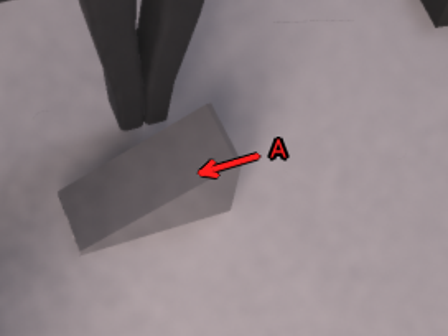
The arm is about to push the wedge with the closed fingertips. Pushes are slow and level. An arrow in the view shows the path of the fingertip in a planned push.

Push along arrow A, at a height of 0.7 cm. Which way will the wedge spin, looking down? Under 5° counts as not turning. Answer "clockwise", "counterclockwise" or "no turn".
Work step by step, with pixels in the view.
The push goes from (257, 156) to (201, 172).
In the view, it goes mostly left.
The center of mass is at (165, 181). Projected to the push's height, it's at (164, 187).
The push's line passes through the center of mass.
Pushing left, through the center of mass, slides it with almost no turn.
Answer: no turn
